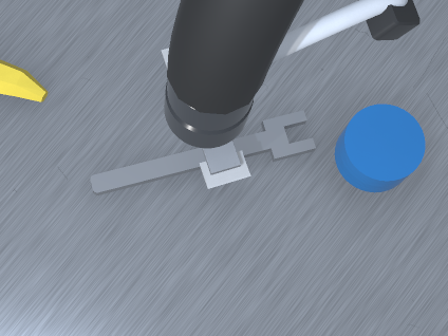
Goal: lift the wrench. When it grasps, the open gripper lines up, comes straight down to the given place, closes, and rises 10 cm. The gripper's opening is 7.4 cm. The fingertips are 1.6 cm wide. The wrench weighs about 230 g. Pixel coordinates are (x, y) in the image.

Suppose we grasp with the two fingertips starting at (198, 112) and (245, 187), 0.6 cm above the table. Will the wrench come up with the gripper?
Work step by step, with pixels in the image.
Way in: clear.
The fingers overlap it by 0.3 cm from their tips.
Width at the pads: 1.9 cm
Once gripped, the pads press on it head-on.
Weight: about 230 g
Center of mass: (211, 155), 1.0 cm horizontally from the middle of where it's gripped
The pads can hold that.
Answer: Yes
